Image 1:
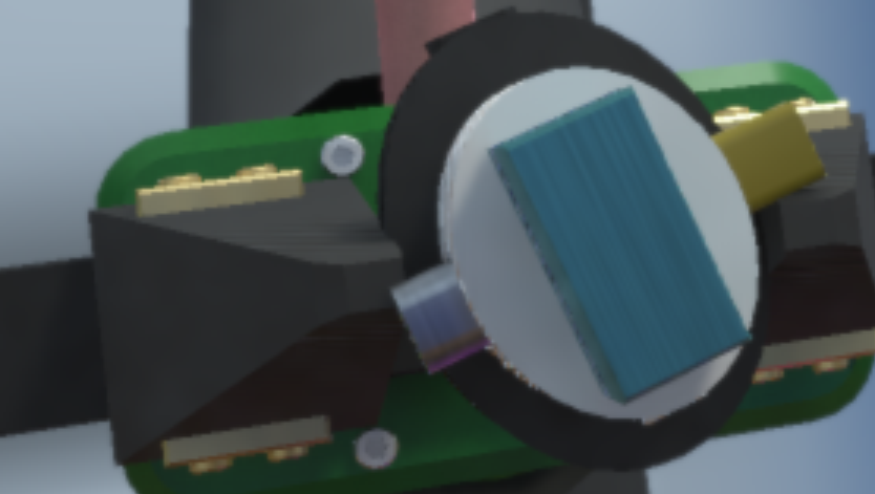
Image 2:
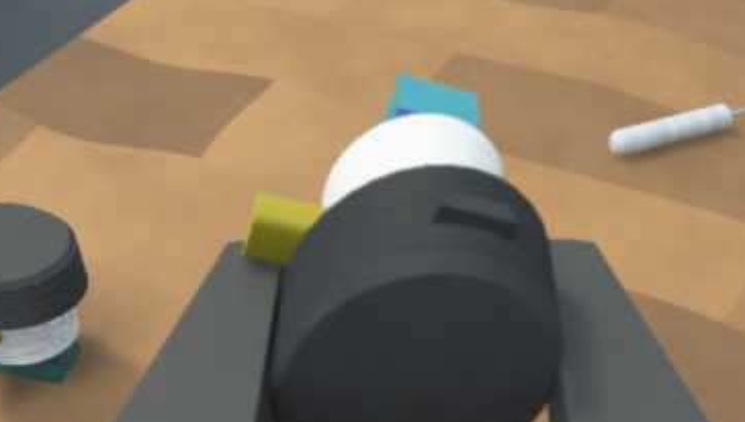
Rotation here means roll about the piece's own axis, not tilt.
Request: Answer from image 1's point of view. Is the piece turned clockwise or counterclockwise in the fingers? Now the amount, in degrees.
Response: Counterclockwise, 18 deg
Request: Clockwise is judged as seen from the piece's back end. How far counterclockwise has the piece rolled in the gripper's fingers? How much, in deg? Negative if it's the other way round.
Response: -18
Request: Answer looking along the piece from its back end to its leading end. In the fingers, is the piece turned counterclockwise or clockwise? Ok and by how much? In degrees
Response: Clockwise, 18 deg
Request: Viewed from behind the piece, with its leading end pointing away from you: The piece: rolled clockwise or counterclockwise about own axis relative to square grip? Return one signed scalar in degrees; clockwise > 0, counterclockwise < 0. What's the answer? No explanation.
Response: +18
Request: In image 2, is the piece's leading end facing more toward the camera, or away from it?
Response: Away
